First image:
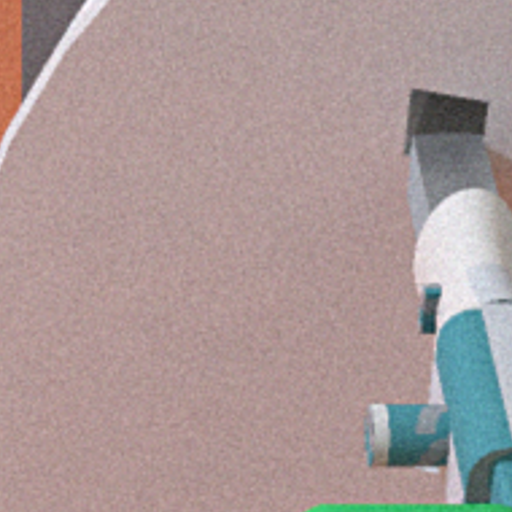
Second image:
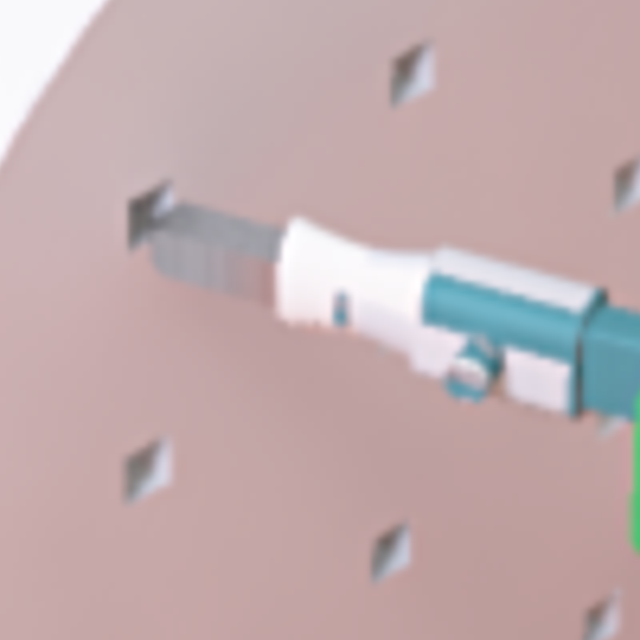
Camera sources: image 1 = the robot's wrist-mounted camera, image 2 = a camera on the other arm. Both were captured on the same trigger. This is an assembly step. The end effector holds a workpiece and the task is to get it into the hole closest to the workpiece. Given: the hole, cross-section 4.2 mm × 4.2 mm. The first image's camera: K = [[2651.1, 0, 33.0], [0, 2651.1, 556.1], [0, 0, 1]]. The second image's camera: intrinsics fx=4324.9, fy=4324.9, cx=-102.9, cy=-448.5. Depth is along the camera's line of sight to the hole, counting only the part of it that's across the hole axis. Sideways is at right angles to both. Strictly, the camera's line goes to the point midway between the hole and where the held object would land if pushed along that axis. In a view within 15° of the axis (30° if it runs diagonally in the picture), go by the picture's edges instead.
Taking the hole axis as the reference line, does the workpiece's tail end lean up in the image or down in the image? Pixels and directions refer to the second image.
Up
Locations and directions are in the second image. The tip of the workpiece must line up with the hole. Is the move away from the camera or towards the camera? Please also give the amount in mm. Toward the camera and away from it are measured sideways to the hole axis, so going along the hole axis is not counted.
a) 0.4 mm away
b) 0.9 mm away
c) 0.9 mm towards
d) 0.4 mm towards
c
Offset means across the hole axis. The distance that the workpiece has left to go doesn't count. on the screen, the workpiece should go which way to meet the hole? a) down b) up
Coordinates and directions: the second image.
b
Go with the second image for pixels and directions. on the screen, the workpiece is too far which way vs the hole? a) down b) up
a
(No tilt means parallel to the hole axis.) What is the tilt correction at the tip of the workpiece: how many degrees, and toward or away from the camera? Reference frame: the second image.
13° away from the camera
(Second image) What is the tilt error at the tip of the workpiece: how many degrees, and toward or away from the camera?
13° toward the camera
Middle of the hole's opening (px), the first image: (445, 128)
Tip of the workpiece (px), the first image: (441, 154)
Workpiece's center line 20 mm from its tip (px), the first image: (493, 371)
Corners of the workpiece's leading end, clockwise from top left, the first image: (420, 134), (467, 133), (462, 174), (416, 174)
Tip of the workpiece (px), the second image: (157, 234)
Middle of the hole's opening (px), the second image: (150, 215)
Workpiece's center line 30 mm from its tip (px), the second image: (574, 350)
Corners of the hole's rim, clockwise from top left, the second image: (128, 201), (173, 177), (172, 229), (127, 254)
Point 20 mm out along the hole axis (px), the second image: (368, 345)
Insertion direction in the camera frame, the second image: [-0.66, -0.31, 0.68]
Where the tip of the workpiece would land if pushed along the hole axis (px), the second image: (150, 230)
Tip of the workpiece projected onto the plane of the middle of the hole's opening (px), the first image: (443, 148)
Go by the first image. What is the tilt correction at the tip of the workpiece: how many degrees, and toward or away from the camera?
6° toward the camera
